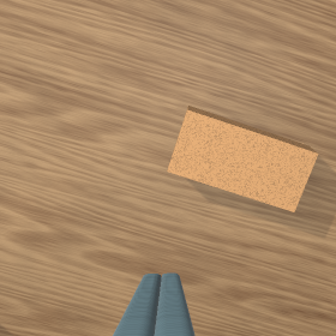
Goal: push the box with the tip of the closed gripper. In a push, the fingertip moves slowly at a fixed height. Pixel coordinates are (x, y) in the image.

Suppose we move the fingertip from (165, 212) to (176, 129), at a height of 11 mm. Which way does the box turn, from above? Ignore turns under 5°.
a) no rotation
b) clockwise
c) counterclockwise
b
